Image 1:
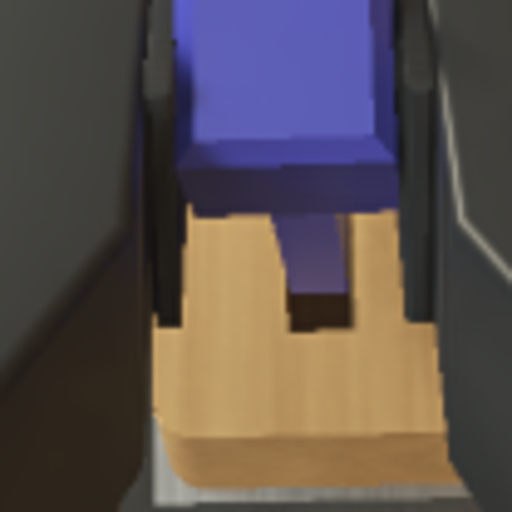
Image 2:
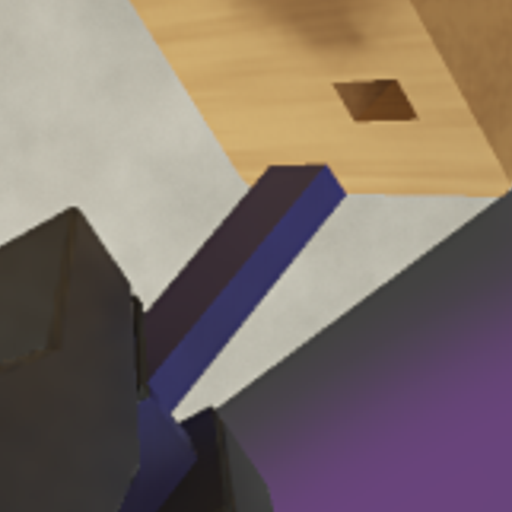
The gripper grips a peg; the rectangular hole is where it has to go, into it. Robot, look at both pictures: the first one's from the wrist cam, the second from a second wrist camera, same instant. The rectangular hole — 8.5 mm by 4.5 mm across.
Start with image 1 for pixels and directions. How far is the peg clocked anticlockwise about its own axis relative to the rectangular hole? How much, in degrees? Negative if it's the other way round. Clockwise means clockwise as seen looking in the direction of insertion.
0
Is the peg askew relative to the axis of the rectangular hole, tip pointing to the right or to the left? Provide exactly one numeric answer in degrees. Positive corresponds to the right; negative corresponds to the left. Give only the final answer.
+3
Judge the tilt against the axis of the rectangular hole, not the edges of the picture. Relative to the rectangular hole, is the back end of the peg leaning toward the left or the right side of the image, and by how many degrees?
Toward the left side, 3 degrees
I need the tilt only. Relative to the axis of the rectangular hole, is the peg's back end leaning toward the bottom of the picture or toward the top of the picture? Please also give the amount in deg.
2° down
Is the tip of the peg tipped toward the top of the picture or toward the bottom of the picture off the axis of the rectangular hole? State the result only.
up
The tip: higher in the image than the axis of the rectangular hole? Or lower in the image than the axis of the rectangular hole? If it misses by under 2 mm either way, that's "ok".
ok
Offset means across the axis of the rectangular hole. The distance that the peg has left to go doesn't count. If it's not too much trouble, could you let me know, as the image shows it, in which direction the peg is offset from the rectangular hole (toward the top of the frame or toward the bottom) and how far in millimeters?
Toward the bottom of the frame, 1 mm
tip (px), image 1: [318, 231]
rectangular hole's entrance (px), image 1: [320, 266]
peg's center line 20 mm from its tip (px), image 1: [301, 147]
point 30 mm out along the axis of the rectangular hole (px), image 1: [322, 125]
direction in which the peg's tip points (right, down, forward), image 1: [0.05, 0.43, 0.90]
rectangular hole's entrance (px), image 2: [374, 101]
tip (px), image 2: [307, 179]
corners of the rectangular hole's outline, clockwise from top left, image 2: [331, 83], [396, 78], [419, 119], [354, 122]
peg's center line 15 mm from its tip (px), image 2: [207, 300]
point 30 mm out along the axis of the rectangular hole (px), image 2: [162, 322]
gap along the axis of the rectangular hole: 11 mm
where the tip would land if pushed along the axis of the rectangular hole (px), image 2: [381, 102]
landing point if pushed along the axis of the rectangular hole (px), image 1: [317, 277]
